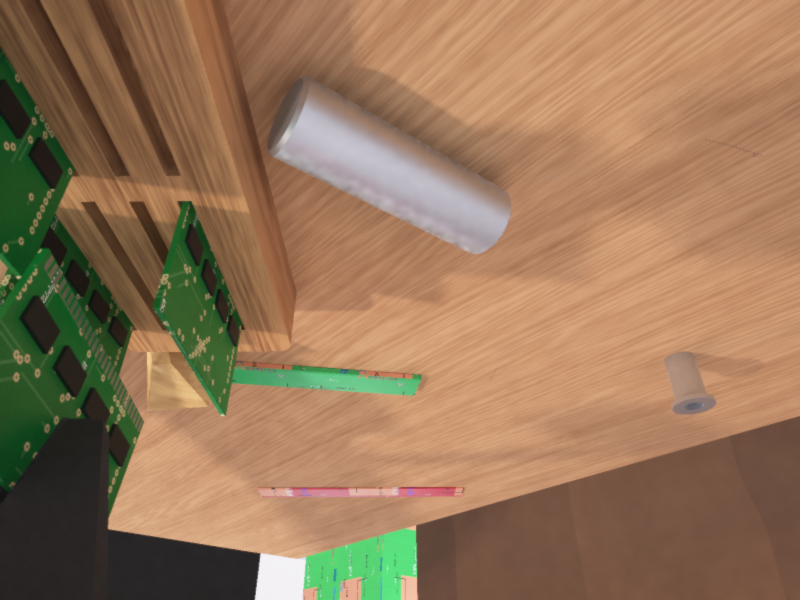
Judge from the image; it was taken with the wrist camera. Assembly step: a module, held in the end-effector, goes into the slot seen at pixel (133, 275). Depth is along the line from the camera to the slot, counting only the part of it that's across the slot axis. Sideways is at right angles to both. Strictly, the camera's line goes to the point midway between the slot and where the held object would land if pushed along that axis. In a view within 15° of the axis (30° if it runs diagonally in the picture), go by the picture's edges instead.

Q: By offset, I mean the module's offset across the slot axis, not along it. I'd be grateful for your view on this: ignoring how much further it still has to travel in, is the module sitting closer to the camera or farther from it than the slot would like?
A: closer
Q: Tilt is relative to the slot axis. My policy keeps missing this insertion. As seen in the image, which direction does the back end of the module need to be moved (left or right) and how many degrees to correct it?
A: Right, 5 degrees
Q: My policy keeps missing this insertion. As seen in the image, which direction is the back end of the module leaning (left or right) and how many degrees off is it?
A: Left, 5 degrees
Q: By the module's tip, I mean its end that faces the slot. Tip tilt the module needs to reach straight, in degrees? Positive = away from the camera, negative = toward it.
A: -9°
